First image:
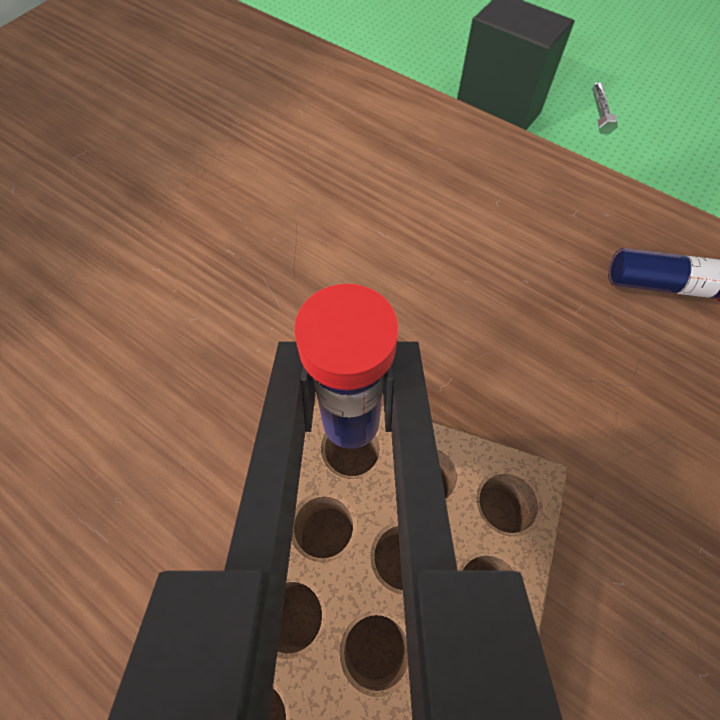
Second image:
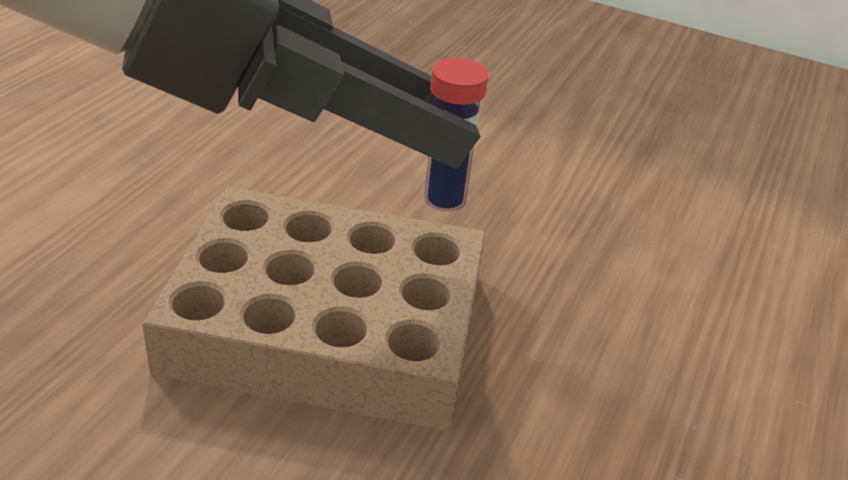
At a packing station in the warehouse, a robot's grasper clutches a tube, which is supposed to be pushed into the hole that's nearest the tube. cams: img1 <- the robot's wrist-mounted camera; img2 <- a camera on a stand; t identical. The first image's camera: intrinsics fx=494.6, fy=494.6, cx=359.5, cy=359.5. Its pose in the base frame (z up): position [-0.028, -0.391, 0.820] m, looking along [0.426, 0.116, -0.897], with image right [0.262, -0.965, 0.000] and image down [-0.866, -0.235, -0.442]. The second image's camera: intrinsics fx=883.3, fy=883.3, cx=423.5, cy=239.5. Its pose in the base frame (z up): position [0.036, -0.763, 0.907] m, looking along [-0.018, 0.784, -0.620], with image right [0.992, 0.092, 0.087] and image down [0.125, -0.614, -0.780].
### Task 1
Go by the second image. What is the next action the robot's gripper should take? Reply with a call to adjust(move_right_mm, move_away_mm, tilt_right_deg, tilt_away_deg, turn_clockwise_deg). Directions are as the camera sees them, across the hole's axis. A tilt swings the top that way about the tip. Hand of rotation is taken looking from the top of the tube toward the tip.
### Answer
adjust(-0.9, -0.2, 0, 0, 0)
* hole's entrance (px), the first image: (352, 447)
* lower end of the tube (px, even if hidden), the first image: (351, 421)
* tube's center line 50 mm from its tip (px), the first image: (348, 371)
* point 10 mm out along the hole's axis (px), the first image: (351, 441)
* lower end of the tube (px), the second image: (445, 200)
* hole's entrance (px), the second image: (437, 248)
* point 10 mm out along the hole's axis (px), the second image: (439, 234)
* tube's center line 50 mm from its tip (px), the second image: (454, 121)
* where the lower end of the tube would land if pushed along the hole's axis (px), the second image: (438, 248)
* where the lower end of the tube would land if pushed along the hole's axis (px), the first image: (352, 445)
